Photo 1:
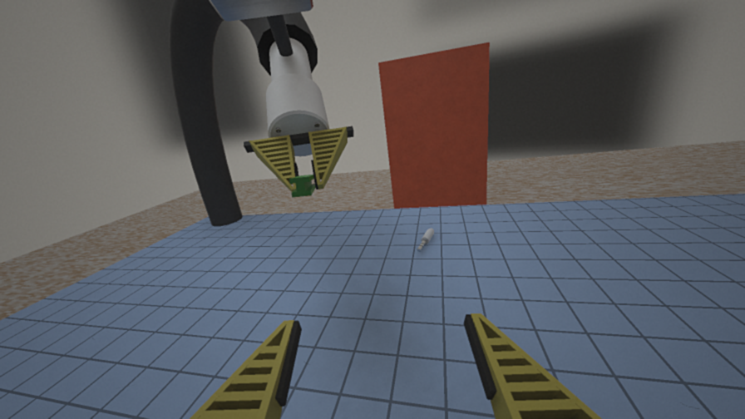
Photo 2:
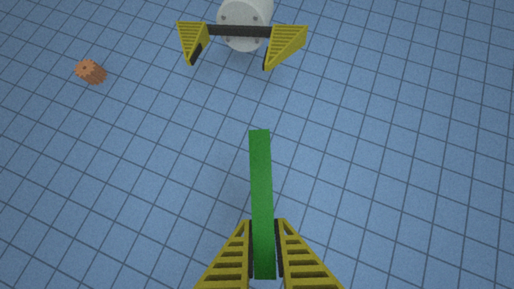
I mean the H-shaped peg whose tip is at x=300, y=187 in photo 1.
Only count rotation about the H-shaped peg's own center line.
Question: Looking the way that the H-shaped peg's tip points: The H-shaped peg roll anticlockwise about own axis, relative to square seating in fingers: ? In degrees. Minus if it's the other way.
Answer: 4
